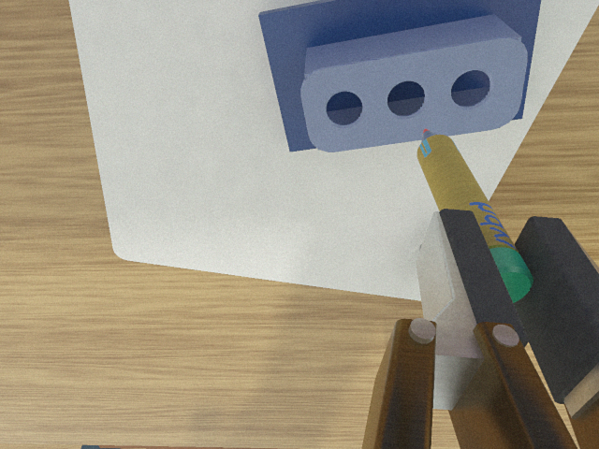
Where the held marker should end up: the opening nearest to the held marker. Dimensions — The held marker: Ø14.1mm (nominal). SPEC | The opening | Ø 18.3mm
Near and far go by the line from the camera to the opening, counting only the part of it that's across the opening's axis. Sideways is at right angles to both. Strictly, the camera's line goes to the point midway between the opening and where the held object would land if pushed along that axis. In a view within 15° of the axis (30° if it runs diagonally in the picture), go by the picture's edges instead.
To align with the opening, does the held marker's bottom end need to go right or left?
Left
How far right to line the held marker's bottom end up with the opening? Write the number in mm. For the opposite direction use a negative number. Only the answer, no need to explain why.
-2.9
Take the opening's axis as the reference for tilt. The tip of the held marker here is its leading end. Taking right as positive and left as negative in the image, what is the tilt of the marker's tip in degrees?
-2°
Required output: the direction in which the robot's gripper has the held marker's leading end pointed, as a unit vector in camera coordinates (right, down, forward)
[0.01, -0.62, 0.78]
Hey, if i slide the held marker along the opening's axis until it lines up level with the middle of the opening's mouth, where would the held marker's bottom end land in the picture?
x=409, y=89
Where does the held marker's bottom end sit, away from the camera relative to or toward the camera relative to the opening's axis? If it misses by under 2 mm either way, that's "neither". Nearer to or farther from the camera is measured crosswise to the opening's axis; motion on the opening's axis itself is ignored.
Toward
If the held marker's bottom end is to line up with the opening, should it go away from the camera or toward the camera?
Away
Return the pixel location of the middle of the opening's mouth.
x=406, y=99
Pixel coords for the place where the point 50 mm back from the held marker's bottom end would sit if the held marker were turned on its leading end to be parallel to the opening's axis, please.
x=454, y=204
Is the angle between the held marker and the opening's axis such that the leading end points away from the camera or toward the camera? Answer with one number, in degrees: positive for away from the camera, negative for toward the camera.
0
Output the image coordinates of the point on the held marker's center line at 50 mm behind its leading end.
x=460, y=201
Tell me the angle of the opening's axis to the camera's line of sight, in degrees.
26°
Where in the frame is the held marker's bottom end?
x=425, y=130
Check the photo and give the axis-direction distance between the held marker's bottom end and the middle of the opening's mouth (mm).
41.4 mm
